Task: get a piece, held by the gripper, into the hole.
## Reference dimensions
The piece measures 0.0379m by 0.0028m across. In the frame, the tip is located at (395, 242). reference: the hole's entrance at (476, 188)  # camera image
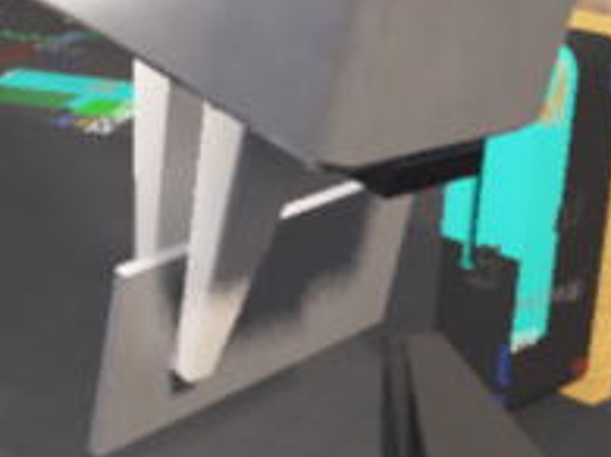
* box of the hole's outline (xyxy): [462, 106, 490, 269]
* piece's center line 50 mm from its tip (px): (237, 309)
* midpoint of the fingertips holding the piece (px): (172, 360)
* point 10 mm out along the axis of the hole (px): (449, 195)
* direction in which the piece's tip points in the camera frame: [0.64, -0.23, 0.73]
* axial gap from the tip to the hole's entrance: 33.0 mm
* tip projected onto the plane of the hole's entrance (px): (488, 217)
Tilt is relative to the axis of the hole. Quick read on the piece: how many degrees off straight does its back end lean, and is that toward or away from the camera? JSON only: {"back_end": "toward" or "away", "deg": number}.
{"back_end": "toward", "deg": 2}
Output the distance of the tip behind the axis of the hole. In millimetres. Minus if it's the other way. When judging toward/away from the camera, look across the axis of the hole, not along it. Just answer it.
-1.3
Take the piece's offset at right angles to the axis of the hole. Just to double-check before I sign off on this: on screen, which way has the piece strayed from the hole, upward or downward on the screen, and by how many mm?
Downward, 6.9 mm
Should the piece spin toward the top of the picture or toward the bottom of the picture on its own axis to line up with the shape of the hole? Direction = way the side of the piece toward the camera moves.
up
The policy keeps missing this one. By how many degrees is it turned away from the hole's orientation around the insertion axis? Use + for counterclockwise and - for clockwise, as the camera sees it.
-12°
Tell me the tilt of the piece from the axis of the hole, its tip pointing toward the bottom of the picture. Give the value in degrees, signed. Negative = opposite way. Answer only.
-5
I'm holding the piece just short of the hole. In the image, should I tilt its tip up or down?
Down
